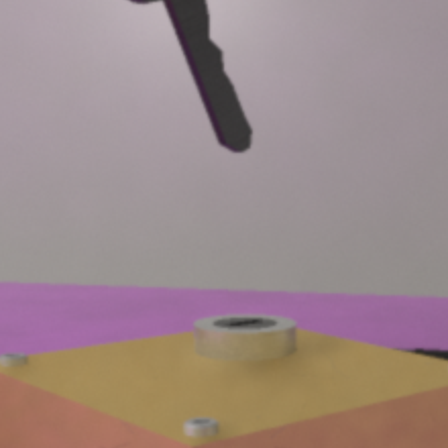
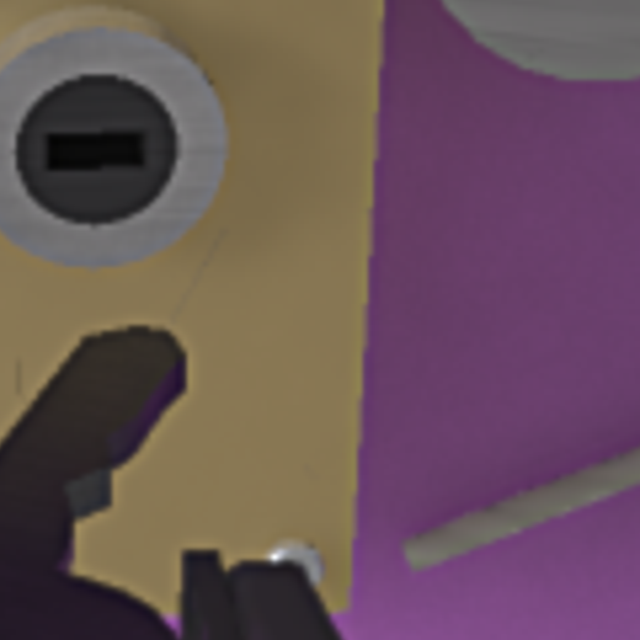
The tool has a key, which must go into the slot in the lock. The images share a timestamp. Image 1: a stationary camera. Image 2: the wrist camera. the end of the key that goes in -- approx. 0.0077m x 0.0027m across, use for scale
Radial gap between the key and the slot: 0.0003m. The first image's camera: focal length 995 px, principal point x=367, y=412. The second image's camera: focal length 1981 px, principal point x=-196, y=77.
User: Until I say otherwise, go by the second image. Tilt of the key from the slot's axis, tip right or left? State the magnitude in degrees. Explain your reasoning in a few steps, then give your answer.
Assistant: Tip at x=153, y=346
20 mm back along its center line: x=55, y=483
If it were straight, that would be at x=198, y=507
The difference has a component of 132.2 px left
At about 17.29 px/mm, that's 132.2 / 17.29 = 7.6 mm
Its back end leans asin(7.6 / 20) = 22° that way, so its tip points right
Final answer: 22° right

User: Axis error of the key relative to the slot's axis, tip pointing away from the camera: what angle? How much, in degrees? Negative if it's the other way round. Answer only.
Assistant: 9
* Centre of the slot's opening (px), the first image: x=245, y=323
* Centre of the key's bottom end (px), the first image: x=242, y=150
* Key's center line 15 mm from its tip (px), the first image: x=214, y=78
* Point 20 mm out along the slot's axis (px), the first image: x=243, y=227
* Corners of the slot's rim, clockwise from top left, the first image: x=224, y=324, x=255, y=319, x=265, y=322, x=234, y=326
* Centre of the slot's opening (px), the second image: x=96, y=150
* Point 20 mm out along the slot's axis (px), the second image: x=124, y=250
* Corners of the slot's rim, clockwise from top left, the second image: x=46, y=133, x=146, y=130, x=145, y=167, x=46, y=170
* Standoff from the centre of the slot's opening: 35.5 mm
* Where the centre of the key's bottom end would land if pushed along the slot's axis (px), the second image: x=97, y=150
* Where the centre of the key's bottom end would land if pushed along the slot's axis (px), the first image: x=245, y=323
